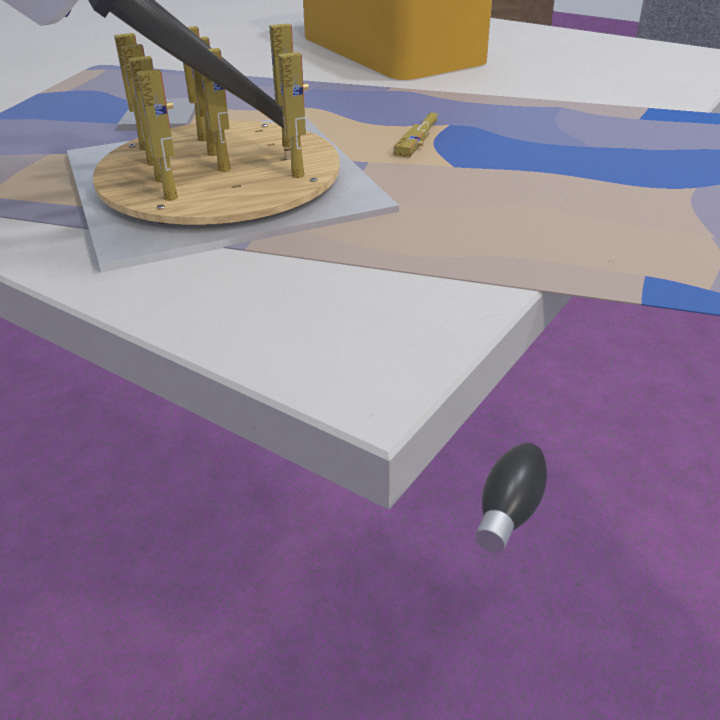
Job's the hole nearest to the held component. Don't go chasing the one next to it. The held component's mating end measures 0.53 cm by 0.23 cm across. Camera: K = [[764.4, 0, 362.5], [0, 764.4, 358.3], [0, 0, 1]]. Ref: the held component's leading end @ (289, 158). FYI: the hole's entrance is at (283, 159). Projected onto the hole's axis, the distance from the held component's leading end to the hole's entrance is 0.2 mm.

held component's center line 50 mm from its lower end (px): (283, 72)

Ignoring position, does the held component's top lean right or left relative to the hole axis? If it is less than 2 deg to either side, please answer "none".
none

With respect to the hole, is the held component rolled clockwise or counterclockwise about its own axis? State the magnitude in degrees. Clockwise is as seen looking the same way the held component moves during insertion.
Can't tell exactly from this view: probably between 14 deg clockwise and 39 deg counterclockwise. I'd look again from closer, or from another side.
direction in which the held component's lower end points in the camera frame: [0.01, 0.82, 0.57]

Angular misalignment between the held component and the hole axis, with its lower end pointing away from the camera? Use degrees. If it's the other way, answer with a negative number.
-2

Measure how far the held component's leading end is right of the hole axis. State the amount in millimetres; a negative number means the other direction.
3.3
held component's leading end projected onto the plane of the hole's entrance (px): (289, 158)
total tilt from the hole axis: 2 deg
